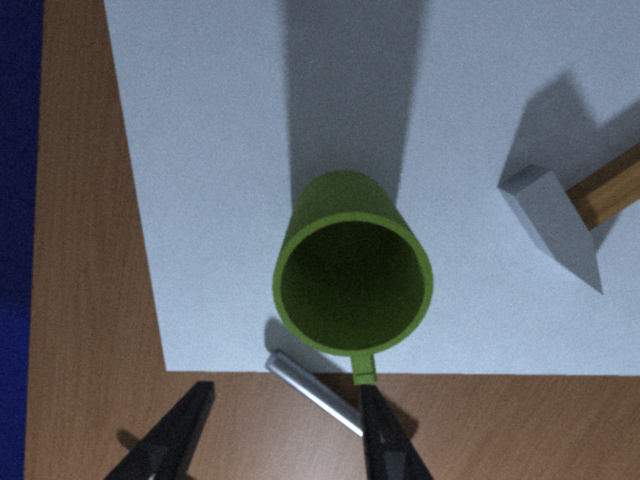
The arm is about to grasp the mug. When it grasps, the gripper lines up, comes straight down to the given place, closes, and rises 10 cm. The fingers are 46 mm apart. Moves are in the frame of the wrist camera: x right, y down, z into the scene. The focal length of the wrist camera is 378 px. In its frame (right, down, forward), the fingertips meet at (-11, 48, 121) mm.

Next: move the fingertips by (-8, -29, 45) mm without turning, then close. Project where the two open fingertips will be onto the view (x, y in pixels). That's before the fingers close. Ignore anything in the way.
(224, 282) and (329, 284)

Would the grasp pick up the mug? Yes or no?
Yes

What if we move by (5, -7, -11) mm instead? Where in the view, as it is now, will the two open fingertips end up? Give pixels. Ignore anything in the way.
(223, 378) and (380, 381)

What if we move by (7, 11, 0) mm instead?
(237, 423) and (381, 426)
